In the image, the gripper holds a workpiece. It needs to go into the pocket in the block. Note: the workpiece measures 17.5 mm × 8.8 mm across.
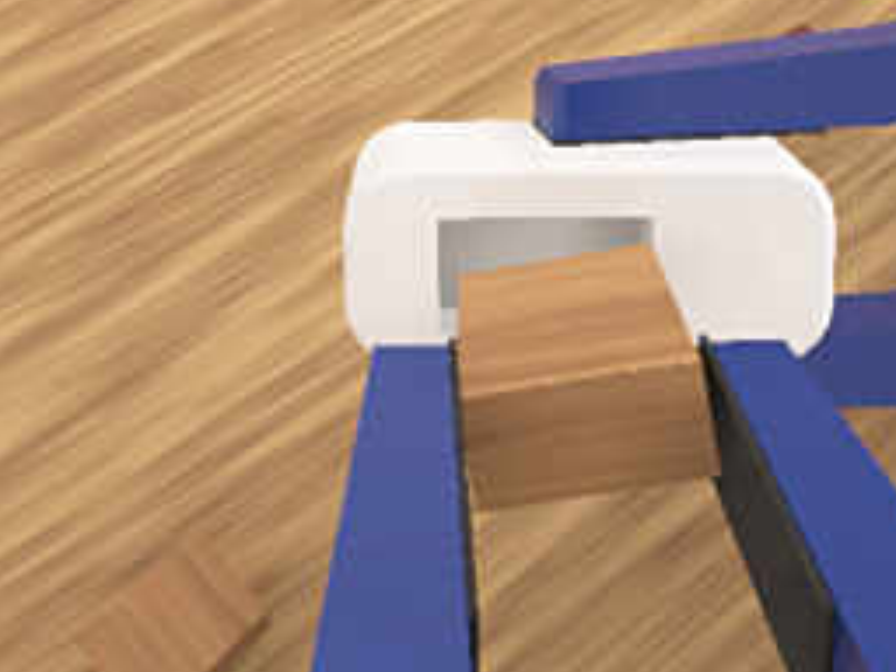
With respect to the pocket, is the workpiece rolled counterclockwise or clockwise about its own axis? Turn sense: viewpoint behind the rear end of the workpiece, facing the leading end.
counterclockwise

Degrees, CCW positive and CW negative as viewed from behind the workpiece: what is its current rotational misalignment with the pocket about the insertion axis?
11°

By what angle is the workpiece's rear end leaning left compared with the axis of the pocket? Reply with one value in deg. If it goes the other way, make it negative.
2

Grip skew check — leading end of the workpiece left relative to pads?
no

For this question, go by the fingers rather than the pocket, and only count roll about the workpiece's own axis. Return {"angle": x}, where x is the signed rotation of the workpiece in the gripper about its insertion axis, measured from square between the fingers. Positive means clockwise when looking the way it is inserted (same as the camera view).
{"angle": -11}

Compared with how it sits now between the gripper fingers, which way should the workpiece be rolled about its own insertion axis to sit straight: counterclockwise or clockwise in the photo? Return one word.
clockwise

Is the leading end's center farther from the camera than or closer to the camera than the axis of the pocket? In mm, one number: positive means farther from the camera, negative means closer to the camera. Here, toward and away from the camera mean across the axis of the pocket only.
1

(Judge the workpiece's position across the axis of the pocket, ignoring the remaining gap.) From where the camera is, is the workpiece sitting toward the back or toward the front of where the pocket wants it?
back

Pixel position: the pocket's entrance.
(545, 276)

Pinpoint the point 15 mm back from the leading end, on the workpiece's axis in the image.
(577, 382)

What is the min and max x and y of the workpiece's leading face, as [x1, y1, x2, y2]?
[459, 241, 668, 365]

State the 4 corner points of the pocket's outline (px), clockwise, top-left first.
(437, 218), (653, 216), (652, 333), (438, 334)

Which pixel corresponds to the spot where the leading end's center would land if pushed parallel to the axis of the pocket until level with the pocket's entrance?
(559, 287)
